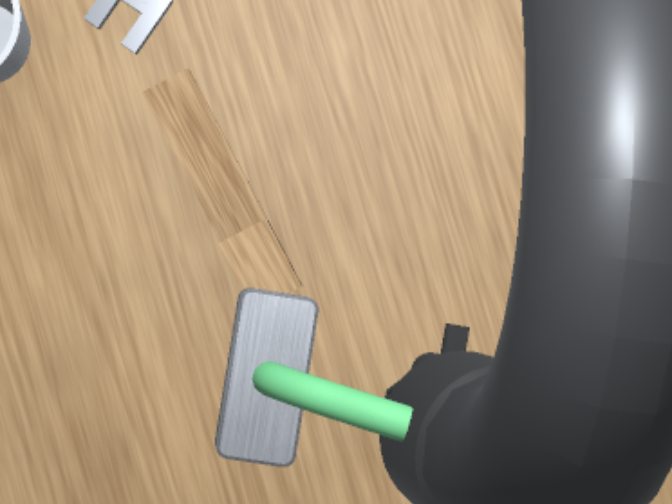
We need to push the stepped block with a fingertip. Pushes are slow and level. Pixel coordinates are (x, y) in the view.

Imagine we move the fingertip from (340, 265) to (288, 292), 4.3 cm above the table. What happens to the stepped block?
It slides, and turns clockwise by about 10° (seen from above).
